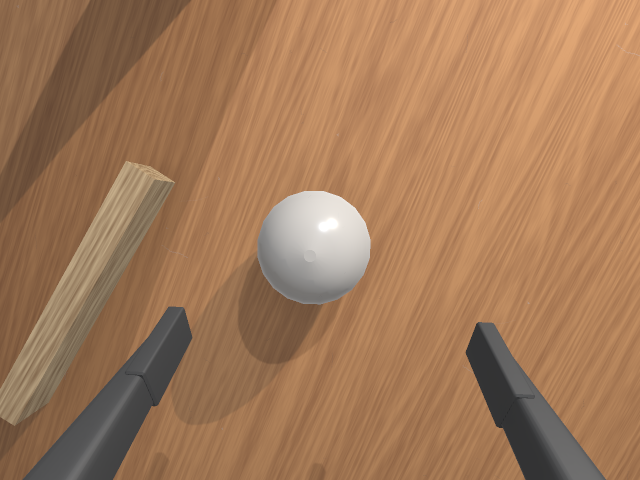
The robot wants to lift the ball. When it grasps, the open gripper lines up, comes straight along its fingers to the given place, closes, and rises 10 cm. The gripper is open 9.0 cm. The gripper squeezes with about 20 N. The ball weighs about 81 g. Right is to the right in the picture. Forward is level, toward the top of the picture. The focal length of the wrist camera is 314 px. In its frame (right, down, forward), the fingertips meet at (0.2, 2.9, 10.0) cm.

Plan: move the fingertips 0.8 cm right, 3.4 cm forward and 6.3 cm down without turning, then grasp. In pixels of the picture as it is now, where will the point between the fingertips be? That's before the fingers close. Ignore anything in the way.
(345, 216)

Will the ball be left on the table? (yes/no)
yes
